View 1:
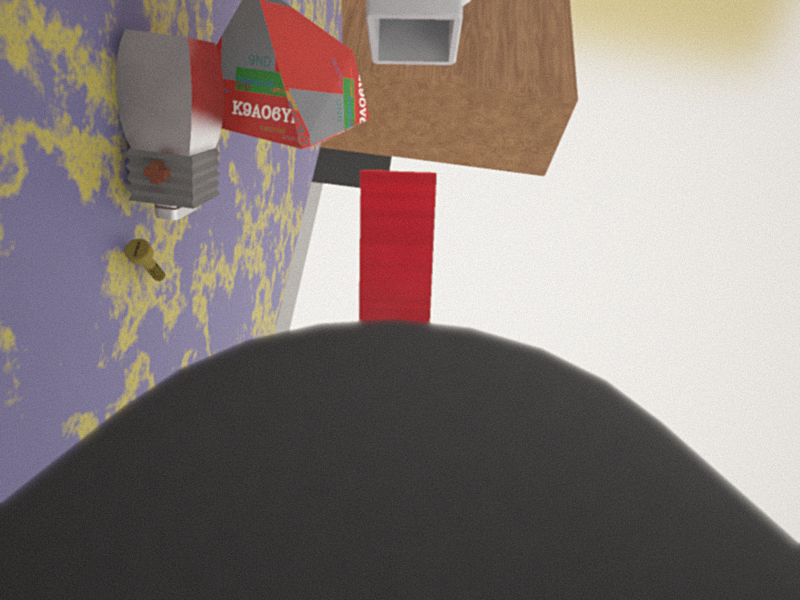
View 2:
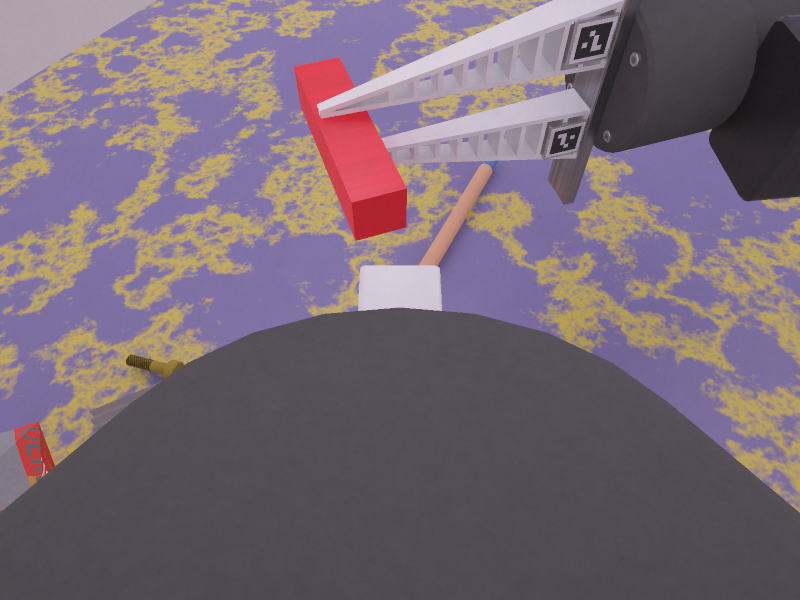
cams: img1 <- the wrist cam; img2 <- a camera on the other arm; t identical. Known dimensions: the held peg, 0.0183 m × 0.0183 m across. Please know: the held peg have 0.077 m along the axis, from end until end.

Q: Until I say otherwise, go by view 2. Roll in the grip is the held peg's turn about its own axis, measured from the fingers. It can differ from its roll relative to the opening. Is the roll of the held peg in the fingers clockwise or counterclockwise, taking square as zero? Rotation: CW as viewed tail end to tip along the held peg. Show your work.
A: Across its tip, its midline runs from [353, 222] to [406, 208]
Square in the fingers, that would run from [353, 223] to [406, 208]
So it's rolled about 2° counterclockwise
So: Counterclockwise
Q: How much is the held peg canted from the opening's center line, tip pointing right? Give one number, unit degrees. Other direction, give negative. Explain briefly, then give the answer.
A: Tip at [380, 215]
50 mm back along its center line: [338, 123]
If it were straight, that would be at [383, 116]
The difference has a component of 44.7 px left
At about 2.66 px/mm, that's 44.7 / 2.66 = 16.8 mm
Its tail end leans asin(16.8 / 50) = 20° that way, so its tip points right
So: 20
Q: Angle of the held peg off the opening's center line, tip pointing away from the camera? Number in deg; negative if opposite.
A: -1
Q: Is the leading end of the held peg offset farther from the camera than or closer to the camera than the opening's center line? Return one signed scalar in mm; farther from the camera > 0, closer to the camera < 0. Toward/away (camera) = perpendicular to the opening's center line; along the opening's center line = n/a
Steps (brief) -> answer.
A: View 2: tip at [380, 215], opening at [399, 287]
View 1: tip at [399, 171], opening at [413, 41]
Let g be the gap along the axis, d the offset away from view 2's camera, and s the offset to the right in view 2
s ≈ -6.4 mm
In view 2 it looks 23.7 mm out along the axis: 0.82 g - 0.57 d - 0.01 s = 23.7
In view 1 it looks -2.8 mm across the axis (right is positive): -1.0 d - 0.03 s = -2.8
Solving: g = 30.9 mm, d = 3.0 mm
So: 3.0
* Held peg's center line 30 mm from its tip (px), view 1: [396, 286]
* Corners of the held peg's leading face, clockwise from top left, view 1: [360, 170], [366, 169], [434, 171], [437, 173]
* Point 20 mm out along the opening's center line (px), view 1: [411, 119]
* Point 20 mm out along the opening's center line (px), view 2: [399, 235]
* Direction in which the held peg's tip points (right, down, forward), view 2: [0.34, 0.78, -0.53]
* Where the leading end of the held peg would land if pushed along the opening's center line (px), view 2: [378, 293]
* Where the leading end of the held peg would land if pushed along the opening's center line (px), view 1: [402, 55]
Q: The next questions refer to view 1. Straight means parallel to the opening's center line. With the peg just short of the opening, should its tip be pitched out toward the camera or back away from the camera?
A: Back away from the camera
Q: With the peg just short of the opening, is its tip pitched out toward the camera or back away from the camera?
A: Out toward the camera
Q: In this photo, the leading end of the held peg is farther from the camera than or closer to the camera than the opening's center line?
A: Farther
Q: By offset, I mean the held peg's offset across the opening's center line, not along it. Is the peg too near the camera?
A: No
